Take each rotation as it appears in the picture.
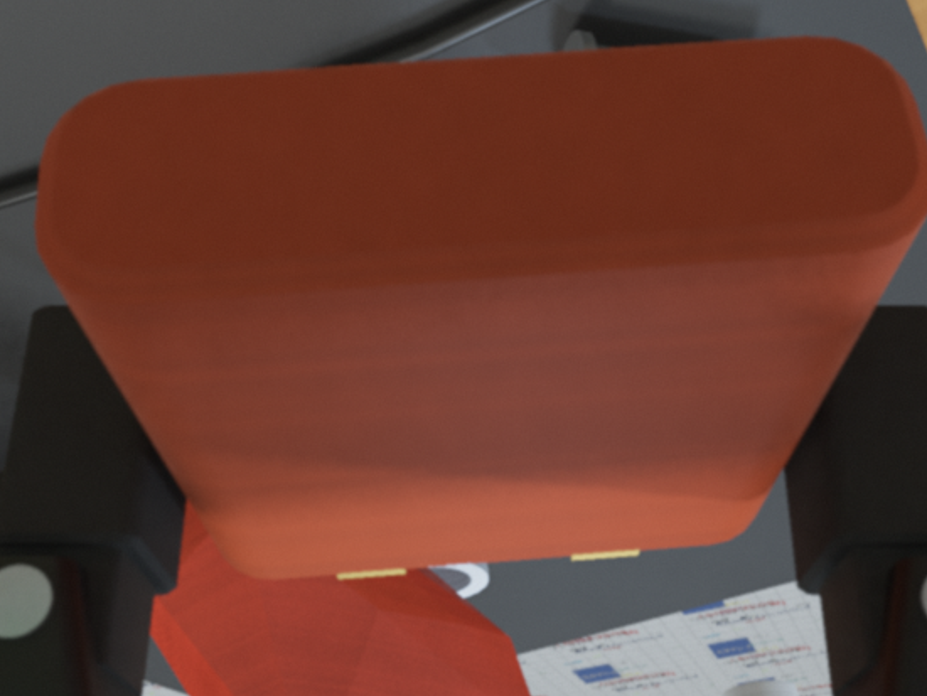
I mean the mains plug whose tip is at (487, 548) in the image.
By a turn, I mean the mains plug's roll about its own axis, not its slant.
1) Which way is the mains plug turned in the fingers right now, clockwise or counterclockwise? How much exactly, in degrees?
Counterclockwise, 5°

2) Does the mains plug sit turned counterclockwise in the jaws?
Yes
